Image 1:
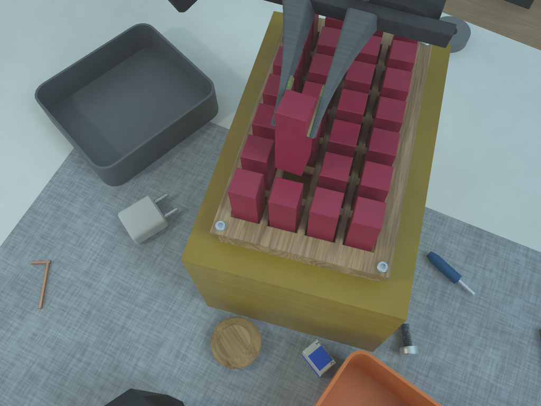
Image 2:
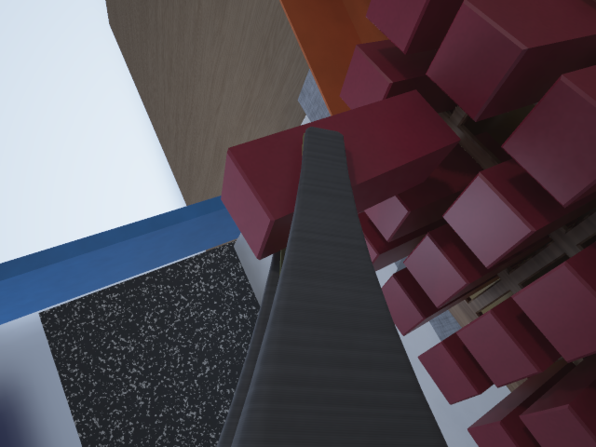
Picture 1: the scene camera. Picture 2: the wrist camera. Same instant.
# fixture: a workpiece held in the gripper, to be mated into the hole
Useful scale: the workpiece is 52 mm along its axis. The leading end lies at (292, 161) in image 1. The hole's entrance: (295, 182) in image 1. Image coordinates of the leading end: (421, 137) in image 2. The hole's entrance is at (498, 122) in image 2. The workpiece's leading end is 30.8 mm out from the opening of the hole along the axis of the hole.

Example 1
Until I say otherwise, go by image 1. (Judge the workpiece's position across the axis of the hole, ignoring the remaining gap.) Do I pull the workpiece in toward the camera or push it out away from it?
Push it out away from the camera, 1.7 mm.
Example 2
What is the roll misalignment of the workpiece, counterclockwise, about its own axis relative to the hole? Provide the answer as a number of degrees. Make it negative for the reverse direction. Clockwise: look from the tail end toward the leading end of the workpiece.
-5.6
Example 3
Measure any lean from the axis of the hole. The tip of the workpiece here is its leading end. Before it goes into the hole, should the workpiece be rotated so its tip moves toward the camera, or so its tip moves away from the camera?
It should be rotated so its tip moves away from the camera.
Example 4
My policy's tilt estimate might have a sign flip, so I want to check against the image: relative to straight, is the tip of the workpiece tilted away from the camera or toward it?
The tip is tilted toward the camera.
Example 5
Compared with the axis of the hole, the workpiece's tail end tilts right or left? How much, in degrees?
right, 0.7°
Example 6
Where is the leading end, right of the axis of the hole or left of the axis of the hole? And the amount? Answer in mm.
left, 2.0 mm
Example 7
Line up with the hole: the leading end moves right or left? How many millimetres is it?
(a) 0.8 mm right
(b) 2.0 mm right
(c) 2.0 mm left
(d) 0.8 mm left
b
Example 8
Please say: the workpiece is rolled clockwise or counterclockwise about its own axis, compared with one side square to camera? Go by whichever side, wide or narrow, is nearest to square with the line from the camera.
clockwise
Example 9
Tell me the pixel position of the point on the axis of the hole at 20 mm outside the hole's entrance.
(295, 167)
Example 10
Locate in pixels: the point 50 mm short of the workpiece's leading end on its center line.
(295, 107)
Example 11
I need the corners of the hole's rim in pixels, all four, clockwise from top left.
(284, 167), (313, 173), (306, 198), (277, 192)
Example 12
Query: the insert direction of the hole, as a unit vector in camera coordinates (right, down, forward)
[0.02, 0.43, 0.90]
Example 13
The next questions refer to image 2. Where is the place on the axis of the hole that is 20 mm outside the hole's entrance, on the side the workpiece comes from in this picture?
(452, 138)
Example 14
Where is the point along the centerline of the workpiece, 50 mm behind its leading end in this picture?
(251, 204)
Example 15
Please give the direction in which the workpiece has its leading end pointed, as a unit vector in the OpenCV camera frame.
[0.81, -0.37, 0.45]
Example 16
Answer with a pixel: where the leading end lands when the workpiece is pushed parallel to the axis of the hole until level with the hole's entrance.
(497, 113)
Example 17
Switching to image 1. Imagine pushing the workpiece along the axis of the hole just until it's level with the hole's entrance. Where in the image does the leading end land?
(292, 184)
